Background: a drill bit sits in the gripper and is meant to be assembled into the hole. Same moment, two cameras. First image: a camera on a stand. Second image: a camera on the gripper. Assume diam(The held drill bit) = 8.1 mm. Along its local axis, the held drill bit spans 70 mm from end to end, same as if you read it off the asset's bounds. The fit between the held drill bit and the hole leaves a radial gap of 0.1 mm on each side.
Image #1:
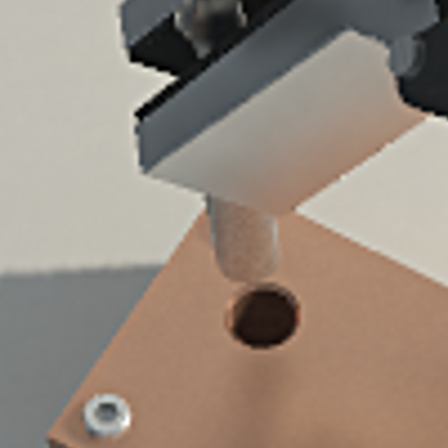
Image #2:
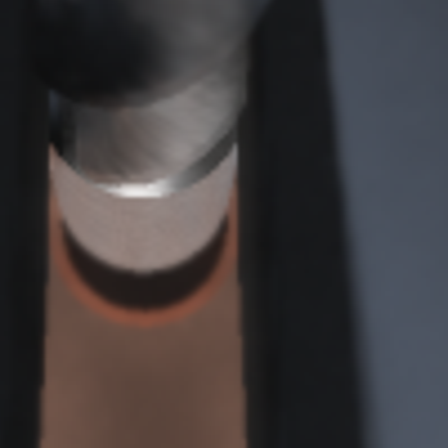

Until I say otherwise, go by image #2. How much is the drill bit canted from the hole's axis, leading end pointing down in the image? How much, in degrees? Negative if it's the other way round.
1.2
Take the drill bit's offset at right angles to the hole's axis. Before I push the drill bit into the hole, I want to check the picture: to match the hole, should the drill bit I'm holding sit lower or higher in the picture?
lower
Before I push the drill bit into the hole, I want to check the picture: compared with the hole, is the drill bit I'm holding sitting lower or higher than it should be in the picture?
higher
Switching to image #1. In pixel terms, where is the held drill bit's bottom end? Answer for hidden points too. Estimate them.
(248, 258)
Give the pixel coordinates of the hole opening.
(262, 315)
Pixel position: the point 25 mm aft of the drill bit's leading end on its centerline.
(230, 153)
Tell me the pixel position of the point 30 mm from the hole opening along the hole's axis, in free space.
(246, 192)
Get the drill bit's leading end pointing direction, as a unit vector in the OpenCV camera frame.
[0.07, 0.59, 0.81]
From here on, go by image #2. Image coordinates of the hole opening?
(144, 222)
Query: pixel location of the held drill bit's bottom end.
(143, 178)
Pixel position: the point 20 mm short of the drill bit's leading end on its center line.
(143, 120)
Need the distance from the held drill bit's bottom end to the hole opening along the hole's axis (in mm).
14
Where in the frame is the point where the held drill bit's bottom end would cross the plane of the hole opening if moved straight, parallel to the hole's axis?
(145, 205)
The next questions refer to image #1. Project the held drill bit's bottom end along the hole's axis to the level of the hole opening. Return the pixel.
(255, 316)
